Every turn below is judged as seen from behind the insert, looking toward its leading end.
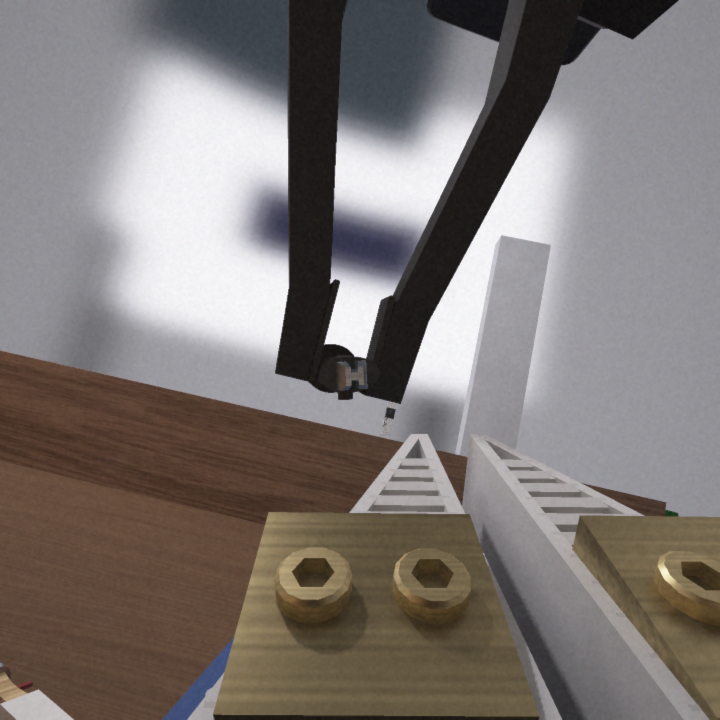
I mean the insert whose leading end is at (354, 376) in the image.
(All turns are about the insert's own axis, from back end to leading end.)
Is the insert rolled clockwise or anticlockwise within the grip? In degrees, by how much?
Clockwise, 17°
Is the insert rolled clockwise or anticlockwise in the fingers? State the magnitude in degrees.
Clockwise, 17°
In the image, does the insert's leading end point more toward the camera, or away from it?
Toward
